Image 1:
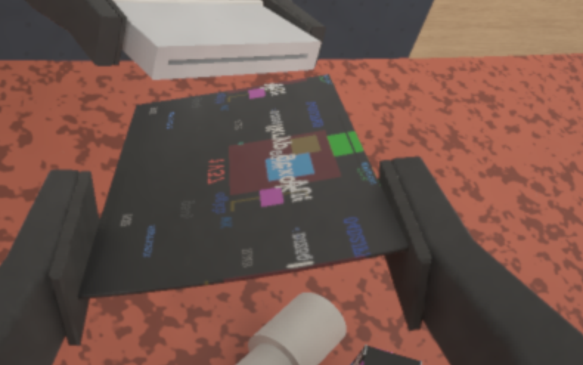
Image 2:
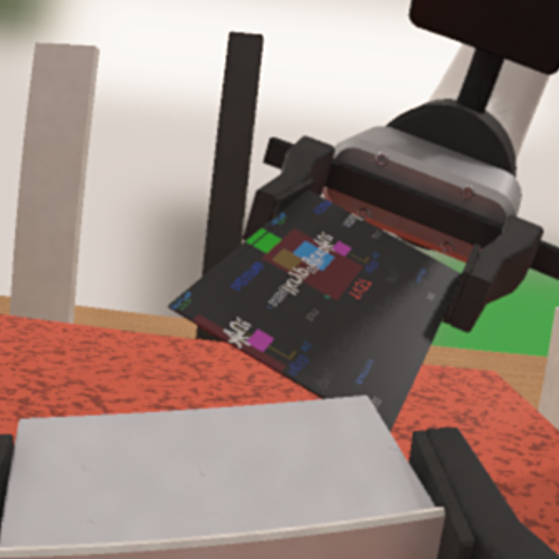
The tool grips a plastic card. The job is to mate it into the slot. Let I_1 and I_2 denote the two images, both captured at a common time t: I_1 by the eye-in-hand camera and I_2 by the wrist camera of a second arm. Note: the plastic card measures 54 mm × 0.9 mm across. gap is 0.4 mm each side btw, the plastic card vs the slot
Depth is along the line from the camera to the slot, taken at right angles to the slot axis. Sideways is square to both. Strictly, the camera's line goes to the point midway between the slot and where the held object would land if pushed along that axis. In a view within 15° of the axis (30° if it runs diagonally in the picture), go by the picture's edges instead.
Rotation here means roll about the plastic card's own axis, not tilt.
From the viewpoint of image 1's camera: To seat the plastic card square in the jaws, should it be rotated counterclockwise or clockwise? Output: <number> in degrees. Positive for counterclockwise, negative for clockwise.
-7.6
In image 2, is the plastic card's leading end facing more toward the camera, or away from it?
toward
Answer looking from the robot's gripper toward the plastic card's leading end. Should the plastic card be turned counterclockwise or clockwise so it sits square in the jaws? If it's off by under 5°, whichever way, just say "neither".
clockwise
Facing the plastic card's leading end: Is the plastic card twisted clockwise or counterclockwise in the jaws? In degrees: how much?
clockwise, 7.6°
